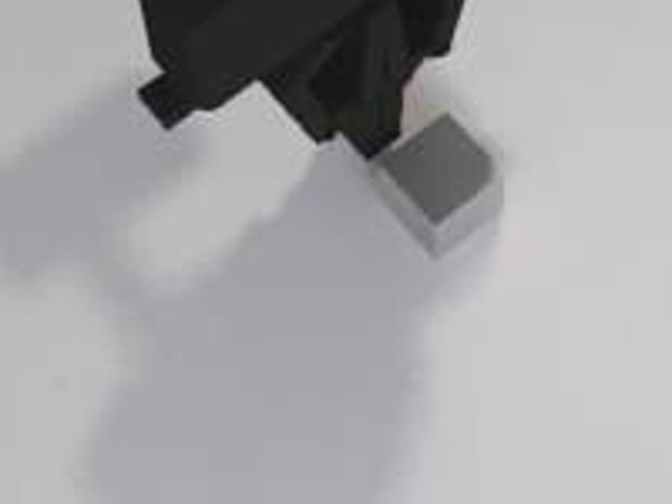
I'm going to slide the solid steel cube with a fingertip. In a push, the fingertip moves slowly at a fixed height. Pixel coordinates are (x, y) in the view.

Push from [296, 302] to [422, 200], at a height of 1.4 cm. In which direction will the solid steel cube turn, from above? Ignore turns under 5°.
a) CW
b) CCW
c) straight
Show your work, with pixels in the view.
In the view, it goes mostly right.
The center of mass is at [441, 186].
The push's line passes through the center of mass.
Pushing right, through the center of mass, slides it with almost no turn.
Answer: c
